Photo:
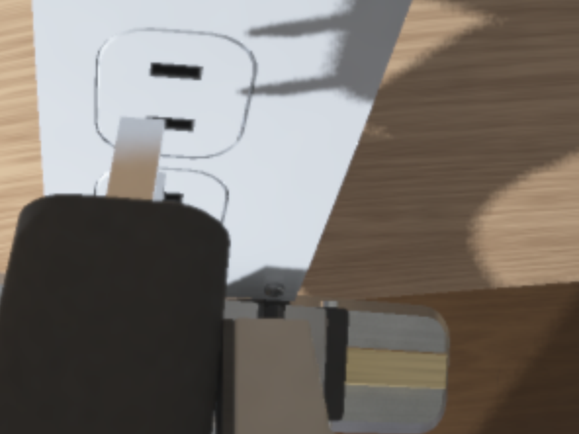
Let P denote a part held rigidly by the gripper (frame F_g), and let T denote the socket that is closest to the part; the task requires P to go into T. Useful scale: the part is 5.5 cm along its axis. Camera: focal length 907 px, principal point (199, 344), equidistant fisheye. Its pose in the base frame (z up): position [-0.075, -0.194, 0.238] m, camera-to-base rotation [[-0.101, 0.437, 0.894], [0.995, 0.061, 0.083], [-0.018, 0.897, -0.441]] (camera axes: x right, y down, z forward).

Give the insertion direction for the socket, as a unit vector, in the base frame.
[0.00, 0.00, -1.00]
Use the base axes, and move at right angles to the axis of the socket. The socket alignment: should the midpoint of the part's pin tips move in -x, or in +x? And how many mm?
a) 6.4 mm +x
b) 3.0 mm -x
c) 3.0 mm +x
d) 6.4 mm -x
c
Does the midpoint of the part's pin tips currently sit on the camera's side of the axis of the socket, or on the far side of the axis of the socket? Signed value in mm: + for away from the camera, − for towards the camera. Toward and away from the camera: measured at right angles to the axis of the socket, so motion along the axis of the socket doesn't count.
-3.1
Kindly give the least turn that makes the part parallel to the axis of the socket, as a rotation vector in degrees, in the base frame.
[-4, -1, 0]
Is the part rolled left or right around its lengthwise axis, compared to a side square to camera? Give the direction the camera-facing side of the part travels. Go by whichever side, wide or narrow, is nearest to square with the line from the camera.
left
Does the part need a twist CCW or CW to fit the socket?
It needs a 4° twist CW.
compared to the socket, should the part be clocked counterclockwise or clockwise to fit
clockwise
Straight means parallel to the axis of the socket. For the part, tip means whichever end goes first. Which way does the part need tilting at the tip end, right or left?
Left
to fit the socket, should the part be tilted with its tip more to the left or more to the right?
left
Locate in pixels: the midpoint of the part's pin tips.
(144, 146)
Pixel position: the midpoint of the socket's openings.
(172, 98)
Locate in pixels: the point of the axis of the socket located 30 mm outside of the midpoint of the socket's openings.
(165, 259)
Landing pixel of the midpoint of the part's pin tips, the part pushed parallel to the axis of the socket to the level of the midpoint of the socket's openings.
(148, 84)
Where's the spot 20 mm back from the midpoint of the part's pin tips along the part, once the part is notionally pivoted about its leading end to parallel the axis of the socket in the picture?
(136, 262)
